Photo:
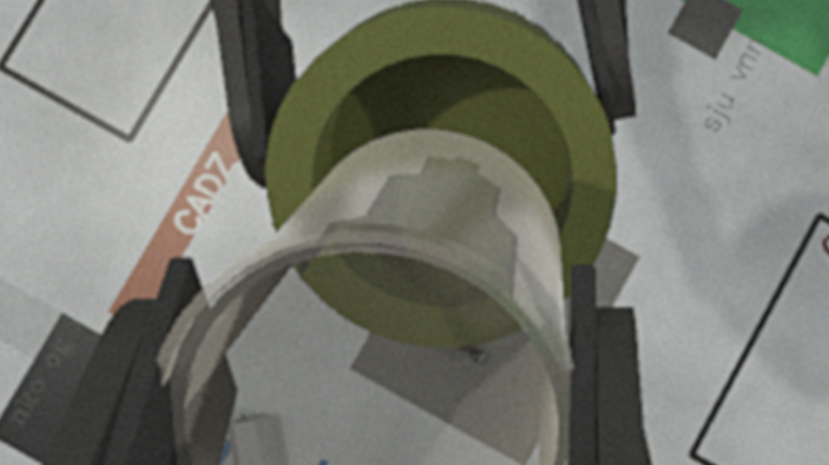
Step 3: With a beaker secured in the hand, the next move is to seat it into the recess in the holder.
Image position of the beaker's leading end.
(431, 255)
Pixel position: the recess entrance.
(443, 183)
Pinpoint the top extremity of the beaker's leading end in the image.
(427, 130)
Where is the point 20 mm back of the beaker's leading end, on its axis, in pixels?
(408, 320)
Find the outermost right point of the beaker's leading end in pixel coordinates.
(559, 256)
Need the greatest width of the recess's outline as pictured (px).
261
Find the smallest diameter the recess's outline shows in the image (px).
251
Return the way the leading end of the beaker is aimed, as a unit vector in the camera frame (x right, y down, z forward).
[0.01, -0.25, 0.97]
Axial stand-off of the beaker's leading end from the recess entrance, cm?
Hard to tell from nearly end-on: roughly 1.90 to 3.60 cm. A side view would settle it.
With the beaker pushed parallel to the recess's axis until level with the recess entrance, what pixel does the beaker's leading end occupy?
(442, 202)
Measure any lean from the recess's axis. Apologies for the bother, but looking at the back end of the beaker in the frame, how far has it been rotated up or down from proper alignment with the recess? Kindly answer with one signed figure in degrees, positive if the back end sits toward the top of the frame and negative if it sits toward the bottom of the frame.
-2.3°
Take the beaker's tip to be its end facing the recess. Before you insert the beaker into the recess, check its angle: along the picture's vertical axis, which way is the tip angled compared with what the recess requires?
Up
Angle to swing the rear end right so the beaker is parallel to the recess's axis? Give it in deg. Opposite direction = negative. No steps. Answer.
3.2
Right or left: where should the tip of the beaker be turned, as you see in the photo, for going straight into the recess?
left
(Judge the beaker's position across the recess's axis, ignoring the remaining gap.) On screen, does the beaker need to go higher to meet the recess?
Yes
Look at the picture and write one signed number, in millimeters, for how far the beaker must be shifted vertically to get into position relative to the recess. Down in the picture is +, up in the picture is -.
-2.9 mm
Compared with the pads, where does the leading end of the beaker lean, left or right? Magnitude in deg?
0.0°
